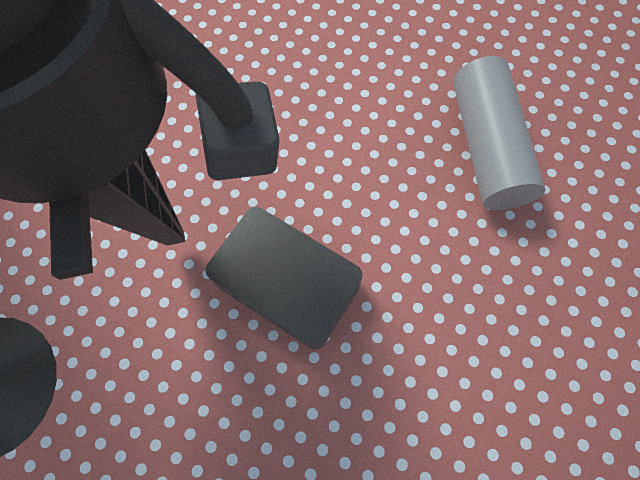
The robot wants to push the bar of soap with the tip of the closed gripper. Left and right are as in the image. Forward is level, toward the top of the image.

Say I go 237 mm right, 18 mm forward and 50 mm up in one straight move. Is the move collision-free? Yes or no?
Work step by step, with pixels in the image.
Path of the gripper's tip: [175, 238] to [617, 168]
Height above the table: 14 mm to 64 mm
After 30 mm, a finger hits the bar of soap at [231, 233].
Answer: No
